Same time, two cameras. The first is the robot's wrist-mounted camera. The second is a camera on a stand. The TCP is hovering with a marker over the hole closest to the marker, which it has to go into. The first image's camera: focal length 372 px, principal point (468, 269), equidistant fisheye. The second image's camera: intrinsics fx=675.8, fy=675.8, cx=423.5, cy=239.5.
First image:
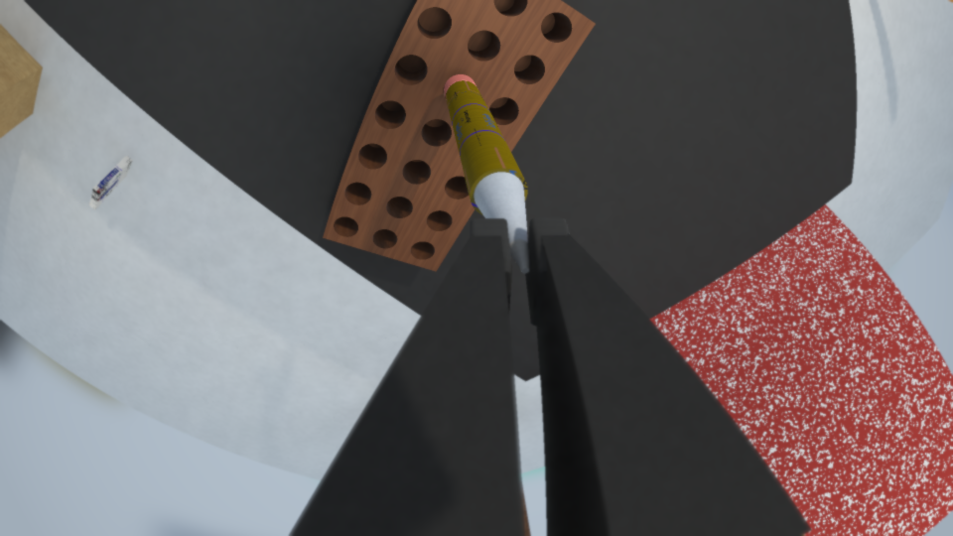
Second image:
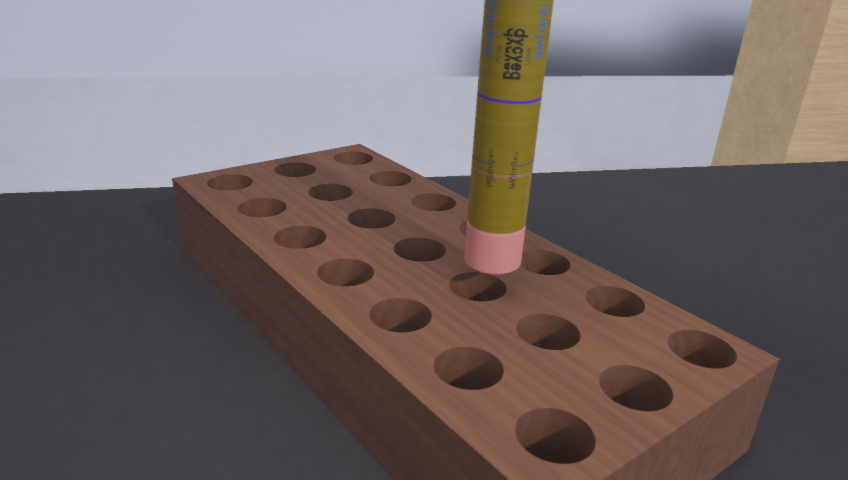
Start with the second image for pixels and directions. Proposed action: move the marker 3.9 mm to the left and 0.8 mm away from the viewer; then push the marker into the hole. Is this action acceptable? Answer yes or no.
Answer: Yes. It's already straight, so go ahead.
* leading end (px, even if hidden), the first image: (459, 88)
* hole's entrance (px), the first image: (459, 90)
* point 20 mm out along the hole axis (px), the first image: (462, 100)
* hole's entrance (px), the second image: (477, 286)
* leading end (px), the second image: (492, 261)
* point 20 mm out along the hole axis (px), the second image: (483, 231)
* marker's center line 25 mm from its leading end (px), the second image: (499, 190)
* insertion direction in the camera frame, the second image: [-0.05, 0.89, 0.44]
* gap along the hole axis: 9.9 mm
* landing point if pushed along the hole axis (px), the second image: (489, 288)
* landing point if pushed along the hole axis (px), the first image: (458, 84)
